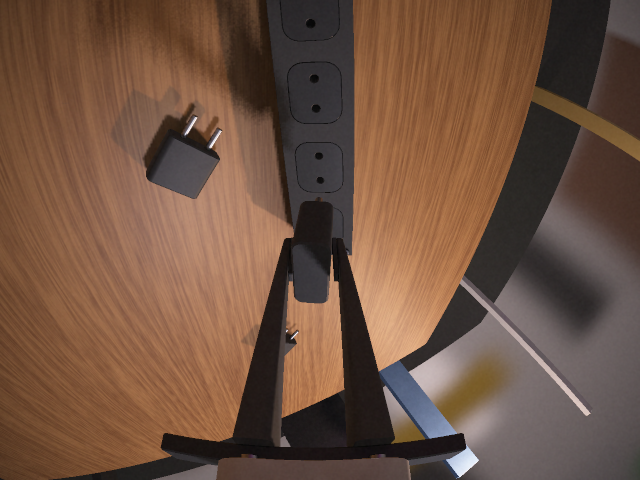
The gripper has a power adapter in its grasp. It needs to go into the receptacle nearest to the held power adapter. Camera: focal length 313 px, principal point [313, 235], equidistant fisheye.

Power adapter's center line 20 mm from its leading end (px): [316, 236]
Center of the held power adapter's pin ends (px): [318, 214]

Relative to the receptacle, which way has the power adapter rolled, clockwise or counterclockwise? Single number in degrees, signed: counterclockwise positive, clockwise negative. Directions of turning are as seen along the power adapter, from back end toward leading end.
-3.0

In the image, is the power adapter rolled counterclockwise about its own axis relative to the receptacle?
No
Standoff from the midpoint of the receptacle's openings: 44 mm
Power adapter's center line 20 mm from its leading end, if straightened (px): [315, 238]
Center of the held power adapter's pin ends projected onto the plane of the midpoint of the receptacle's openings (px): [324, 173]
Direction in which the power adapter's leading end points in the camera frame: [0.09, -0.62, 0.78]

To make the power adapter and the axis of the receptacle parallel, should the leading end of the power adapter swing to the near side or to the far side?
Near side

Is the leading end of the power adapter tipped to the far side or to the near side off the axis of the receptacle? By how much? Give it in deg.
4.0 degrees to the far side
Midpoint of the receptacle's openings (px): [319, 168]

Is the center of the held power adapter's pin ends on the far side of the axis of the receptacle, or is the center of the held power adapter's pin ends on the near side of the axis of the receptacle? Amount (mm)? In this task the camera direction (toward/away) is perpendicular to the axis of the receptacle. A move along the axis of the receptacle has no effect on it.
4 mm to the far side
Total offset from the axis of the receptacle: 6 mm
